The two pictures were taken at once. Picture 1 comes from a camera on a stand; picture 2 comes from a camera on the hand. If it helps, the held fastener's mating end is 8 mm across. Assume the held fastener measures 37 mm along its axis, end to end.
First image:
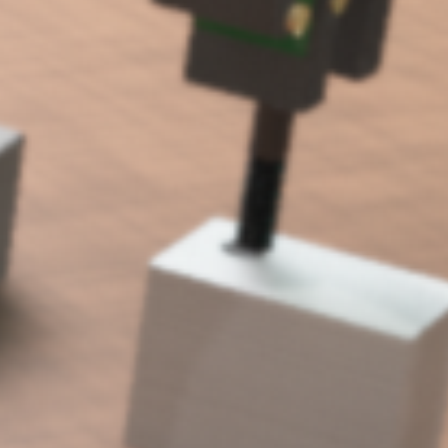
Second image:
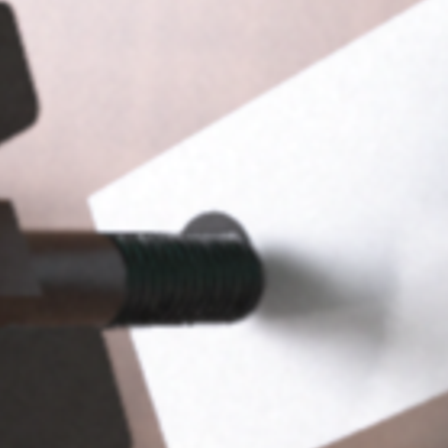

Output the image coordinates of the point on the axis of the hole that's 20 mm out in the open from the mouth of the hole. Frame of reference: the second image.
(58, 264)

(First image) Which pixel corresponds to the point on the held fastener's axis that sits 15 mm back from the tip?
(265, 170)

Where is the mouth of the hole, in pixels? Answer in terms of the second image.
(212, 263)

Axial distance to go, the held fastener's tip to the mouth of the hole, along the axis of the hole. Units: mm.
2.3 mm

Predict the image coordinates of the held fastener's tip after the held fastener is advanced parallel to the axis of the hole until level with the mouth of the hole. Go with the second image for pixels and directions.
(246, 278)

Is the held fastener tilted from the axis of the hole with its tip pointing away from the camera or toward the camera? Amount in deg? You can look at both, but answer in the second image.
toward, 0.3°

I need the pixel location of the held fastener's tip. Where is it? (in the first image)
(253, 246)

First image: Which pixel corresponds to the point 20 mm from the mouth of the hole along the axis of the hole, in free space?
(259, 148)

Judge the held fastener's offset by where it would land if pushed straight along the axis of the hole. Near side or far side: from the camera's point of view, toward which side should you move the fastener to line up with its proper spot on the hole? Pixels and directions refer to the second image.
Far side

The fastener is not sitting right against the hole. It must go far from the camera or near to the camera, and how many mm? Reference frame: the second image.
Far from the camera, by 3.6 mm.

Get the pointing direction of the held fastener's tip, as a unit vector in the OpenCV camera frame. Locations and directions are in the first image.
[-0.06, 0.88, 0.47]

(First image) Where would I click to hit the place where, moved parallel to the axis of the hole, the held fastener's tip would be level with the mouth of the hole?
(251, 257)

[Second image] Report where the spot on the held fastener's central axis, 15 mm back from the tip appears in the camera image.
(115, 280)

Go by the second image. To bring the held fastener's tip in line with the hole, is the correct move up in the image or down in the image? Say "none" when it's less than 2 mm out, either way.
none

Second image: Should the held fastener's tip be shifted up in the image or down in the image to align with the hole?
up

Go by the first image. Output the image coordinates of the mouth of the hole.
(243, 249)

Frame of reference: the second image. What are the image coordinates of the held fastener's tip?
(230, 279)
